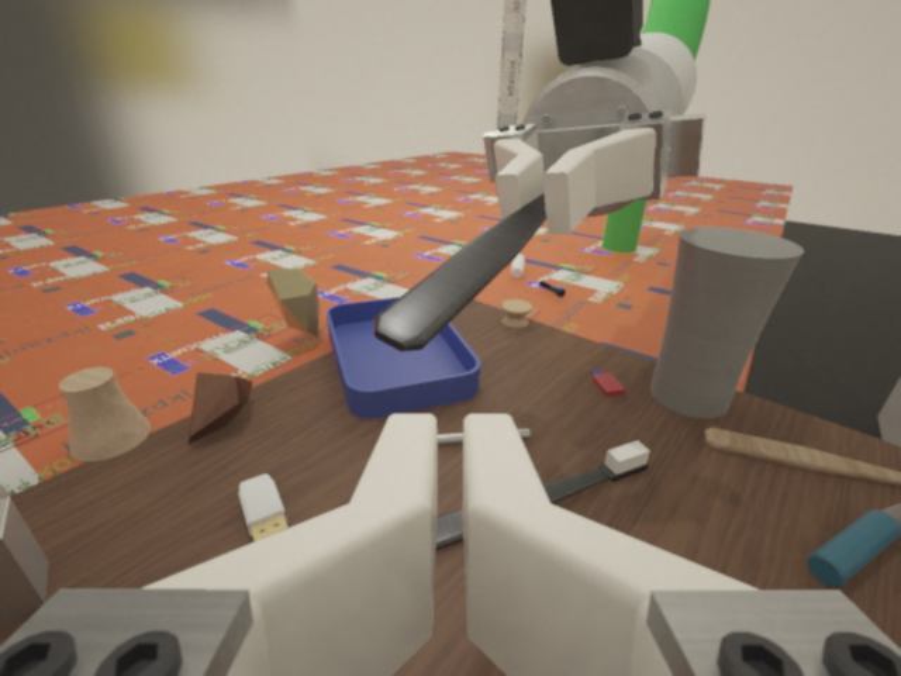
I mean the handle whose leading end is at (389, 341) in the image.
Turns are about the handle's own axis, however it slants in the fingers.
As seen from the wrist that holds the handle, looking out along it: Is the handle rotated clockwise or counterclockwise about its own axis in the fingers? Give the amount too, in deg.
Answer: counterclockwise, 19°
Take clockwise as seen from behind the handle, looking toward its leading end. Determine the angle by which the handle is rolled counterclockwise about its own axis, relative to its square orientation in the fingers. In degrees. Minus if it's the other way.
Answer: 19
